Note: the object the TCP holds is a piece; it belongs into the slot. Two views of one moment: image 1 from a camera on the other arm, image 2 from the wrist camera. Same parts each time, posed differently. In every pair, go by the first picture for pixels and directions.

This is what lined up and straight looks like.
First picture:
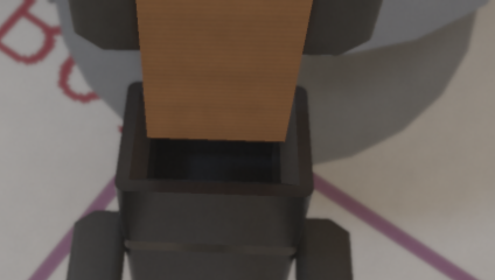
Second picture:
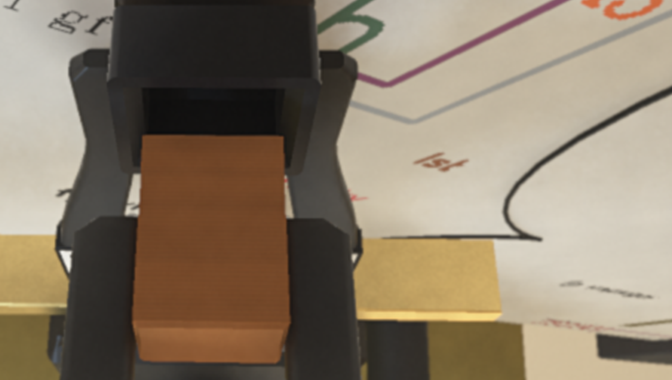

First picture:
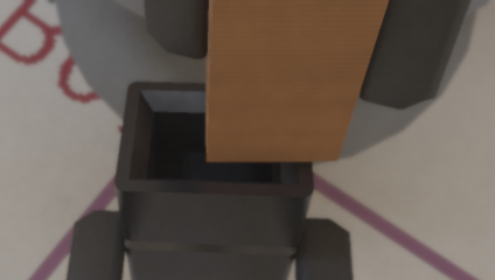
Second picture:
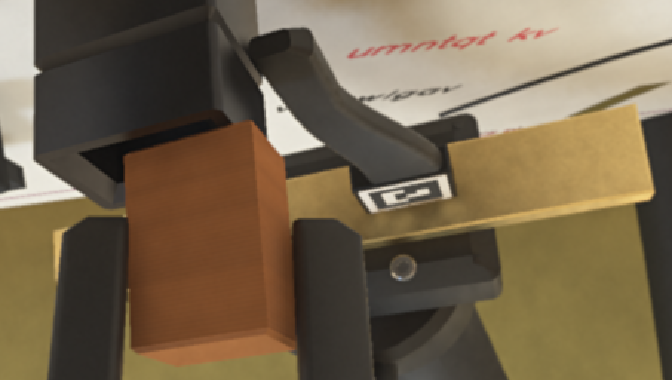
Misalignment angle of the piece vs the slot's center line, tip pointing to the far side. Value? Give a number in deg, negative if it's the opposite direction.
0.0
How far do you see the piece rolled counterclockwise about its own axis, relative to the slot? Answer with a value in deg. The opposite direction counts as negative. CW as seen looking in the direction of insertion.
2.5
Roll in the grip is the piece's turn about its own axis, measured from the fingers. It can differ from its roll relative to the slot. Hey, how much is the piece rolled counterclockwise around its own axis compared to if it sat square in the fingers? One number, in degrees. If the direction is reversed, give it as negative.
25.0
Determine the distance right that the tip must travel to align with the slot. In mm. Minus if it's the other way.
-6.2
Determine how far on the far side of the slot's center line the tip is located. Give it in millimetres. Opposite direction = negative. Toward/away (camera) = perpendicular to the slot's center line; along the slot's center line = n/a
1.0
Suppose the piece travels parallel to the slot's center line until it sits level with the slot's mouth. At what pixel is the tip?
(268, 133)
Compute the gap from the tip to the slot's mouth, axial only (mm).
0.2

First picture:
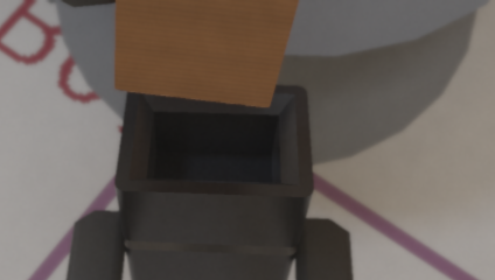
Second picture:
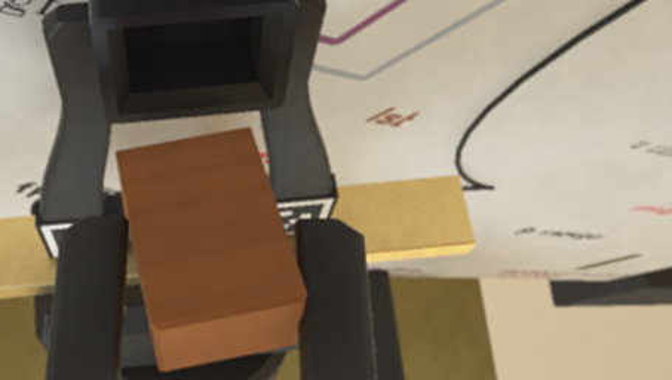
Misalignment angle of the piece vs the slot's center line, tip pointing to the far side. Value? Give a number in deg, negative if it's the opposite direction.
-5.1
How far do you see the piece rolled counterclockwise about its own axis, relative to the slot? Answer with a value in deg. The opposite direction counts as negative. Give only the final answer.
0.0
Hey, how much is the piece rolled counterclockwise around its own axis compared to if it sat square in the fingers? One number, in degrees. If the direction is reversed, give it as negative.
0.9
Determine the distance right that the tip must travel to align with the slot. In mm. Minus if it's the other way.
2.6
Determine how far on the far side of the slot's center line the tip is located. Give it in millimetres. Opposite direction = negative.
-2.5
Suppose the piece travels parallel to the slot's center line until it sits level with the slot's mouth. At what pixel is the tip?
(192, 150)
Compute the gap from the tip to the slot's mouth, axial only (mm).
11.5

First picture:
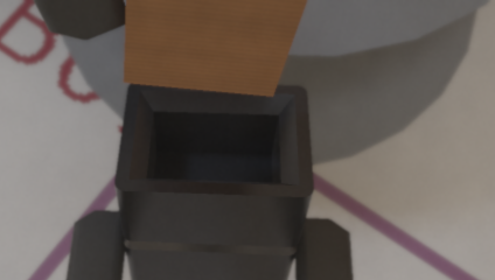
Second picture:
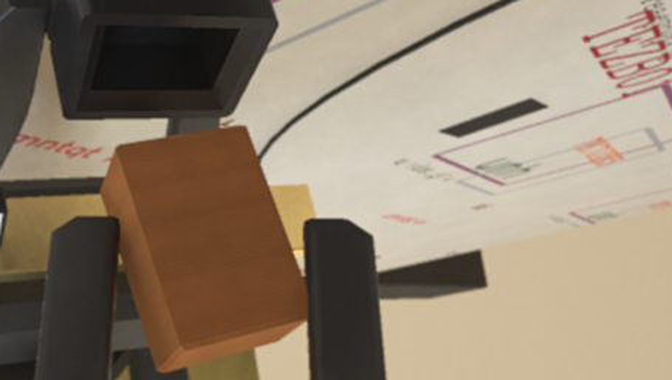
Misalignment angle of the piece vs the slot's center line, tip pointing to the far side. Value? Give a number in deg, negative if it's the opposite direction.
5.3
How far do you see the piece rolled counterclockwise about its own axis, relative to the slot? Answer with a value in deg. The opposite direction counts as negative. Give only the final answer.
2.2
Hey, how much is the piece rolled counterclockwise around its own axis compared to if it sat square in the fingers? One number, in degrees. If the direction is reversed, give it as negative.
-17.0
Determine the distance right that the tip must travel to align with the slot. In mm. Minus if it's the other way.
2.1
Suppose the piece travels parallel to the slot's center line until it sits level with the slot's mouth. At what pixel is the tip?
(197, 135)
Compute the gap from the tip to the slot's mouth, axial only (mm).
11.3

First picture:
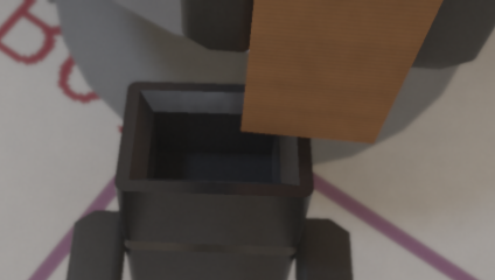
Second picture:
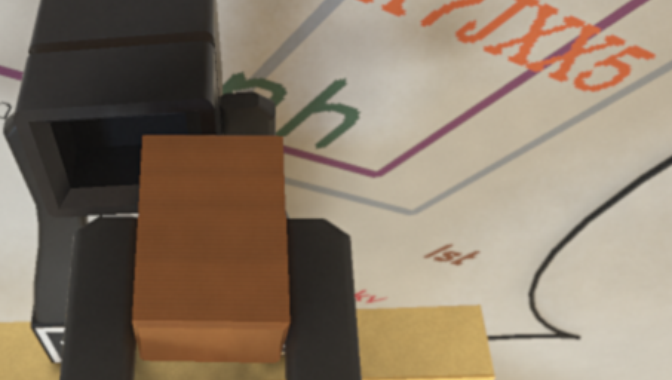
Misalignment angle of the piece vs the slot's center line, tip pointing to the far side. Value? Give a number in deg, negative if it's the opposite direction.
10.4
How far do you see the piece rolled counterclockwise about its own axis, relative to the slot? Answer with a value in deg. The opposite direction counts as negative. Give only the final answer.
-5.3
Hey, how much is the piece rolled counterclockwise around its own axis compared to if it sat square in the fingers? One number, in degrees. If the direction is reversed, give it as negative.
0.0
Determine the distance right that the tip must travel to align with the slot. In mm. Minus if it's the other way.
-10.2
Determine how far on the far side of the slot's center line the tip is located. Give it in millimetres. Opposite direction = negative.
3.8
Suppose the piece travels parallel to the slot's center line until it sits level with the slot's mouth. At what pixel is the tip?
(304, 121)
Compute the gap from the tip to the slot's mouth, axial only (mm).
3.0

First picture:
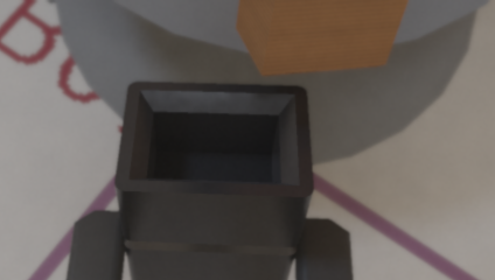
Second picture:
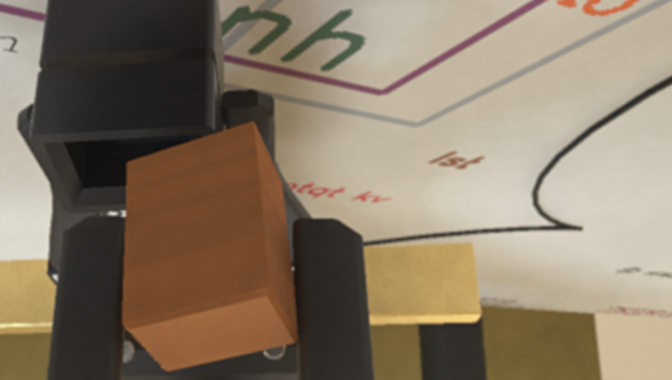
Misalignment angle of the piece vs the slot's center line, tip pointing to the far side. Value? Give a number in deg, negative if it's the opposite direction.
-9.3
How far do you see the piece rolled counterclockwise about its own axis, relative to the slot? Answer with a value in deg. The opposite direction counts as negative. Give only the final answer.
16.1
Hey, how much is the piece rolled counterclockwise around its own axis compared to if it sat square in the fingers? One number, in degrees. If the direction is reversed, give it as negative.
22.2
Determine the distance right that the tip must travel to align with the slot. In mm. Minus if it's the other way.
-9.3
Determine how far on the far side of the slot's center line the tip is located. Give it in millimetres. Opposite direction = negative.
9.3
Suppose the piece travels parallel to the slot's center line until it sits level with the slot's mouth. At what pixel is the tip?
(299, 88)
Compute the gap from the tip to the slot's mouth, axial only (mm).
5.6
